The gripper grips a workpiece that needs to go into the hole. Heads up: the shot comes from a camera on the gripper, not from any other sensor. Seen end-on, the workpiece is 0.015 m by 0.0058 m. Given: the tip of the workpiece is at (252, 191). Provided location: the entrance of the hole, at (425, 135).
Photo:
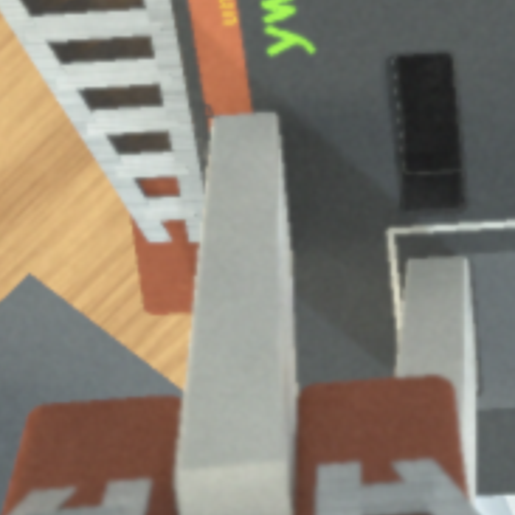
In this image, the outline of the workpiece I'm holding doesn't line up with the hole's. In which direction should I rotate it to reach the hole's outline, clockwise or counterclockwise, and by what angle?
Counterclockwise, 2°.
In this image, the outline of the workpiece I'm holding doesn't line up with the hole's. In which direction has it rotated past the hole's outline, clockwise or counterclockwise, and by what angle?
Clockwise, 2°.
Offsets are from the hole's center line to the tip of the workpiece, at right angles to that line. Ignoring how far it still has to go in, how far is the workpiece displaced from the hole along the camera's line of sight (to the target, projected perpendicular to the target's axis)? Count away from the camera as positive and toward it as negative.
+8.2 mm
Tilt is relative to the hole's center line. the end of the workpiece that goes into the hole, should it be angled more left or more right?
right
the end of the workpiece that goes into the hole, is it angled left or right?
left
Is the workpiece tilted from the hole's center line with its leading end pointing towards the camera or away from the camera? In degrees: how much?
3 deg away
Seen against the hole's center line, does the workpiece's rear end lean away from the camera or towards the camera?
Towards
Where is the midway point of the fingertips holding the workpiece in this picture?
(253, 470)
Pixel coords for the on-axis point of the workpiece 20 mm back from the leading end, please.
(250, 289)
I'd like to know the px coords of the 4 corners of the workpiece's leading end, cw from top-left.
(211, 116), (277, 111), (291, 262), (229, 268)
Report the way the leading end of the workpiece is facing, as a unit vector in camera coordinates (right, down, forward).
[-0.14, -0.40, 0.90]
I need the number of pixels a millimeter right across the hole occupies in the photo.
10.9
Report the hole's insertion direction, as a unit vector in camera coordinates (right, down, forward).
[0.00, -0.42, 0.91]
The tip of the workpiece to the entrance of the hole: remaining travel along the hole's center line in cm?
0.29 cm
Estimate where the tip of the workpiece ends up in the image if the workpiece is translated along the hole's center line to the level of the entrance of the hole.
(257, 178)
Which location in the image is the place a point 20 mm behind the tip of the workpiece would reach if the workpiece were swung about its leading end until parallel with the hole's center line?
(214, 294)
